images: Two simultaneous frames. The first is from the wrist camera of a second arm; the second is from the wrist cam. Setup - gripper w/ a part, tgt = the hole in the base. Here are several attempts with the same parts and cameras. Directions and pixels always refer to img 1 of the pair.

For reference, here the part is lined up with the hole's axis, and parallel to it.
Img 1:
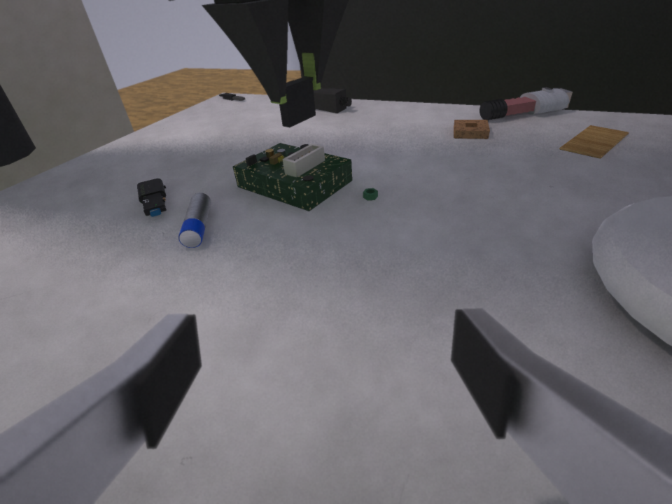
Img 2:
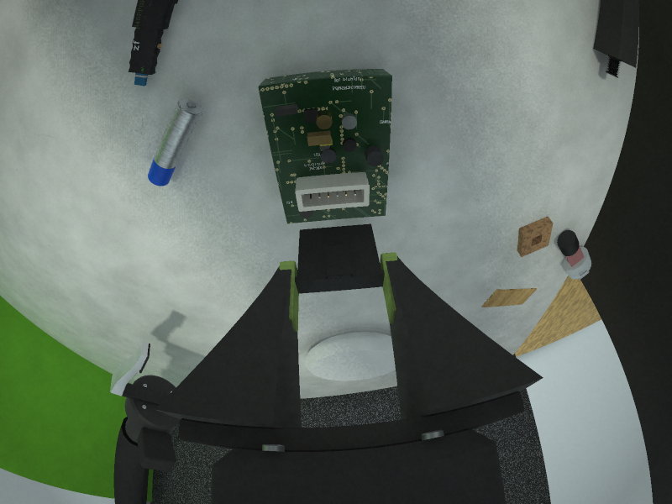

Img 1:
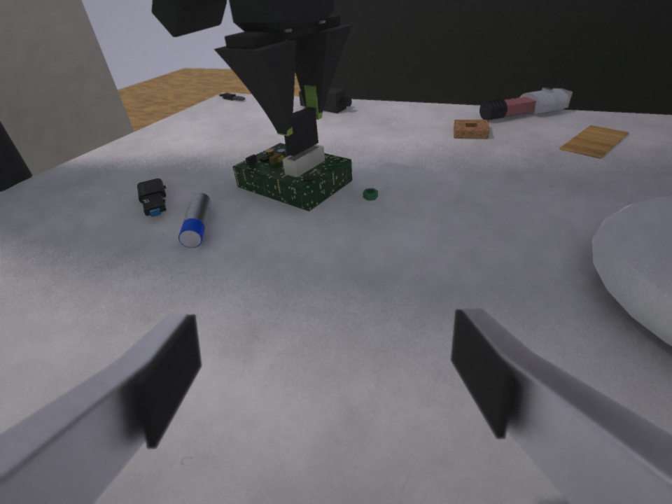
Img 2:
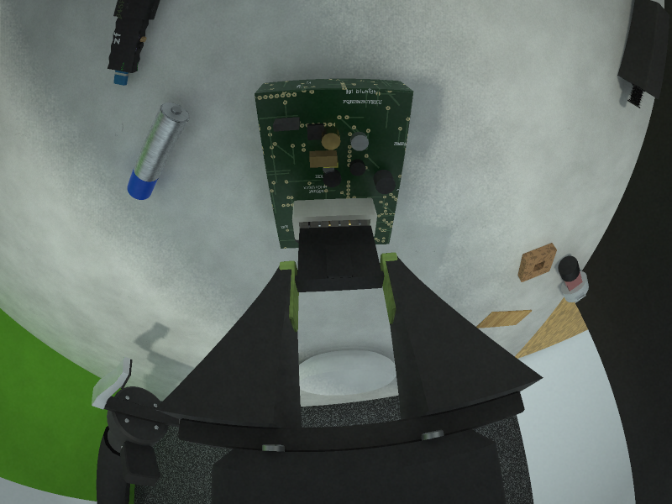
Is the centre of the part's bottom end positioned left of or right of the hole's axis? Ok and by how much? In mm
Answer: 0 mm

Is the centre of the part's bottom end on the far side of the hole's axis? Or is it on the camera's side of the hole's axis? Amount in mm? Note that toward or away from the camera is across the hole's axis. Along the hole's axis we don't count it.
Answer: 0 mm

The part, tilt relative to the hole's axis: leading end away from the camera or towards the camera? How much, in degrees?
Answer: 0°

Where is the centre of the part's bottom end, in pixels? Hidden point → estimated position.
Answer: [303, 148]

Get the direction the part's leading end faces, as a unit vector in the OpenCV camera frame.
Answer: [0.07, 0.79, 0.60]

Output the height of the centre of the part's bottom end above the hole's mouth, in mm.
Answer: 3 mm

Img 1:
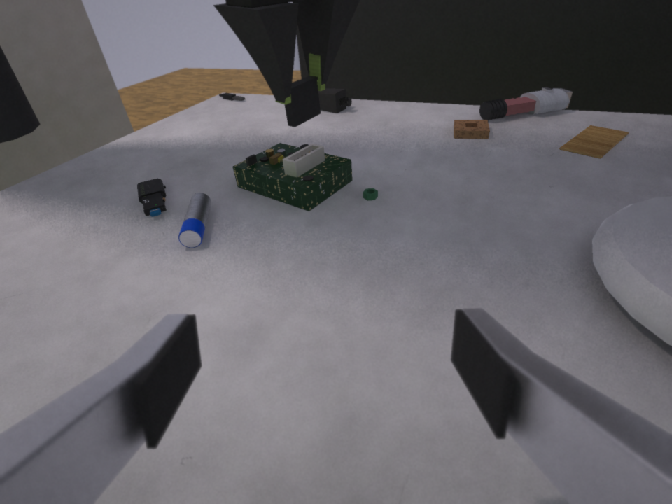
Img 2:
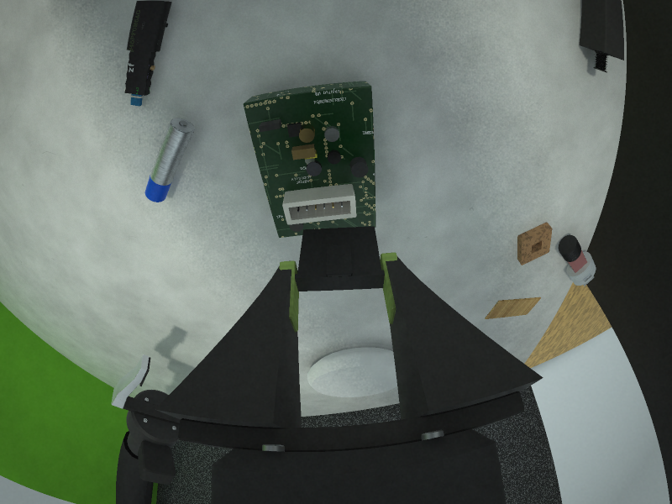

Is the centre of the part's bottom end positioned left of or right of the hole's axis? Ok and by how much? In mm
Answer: Right, 4 mm

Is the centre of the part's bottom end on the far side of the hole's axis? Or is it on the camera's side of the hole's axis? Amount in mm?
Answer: Far side, 8 mm

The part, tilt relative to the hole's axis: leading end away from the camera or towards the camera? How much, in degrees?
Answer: Away, 3°

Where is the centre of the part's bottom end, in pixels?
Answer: [304, 119]

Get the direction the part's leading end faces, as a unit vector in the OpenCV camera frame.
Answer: [0.08, 0.76, 0.65]

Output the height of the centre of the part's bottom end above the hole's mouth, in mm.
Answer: 22 mm
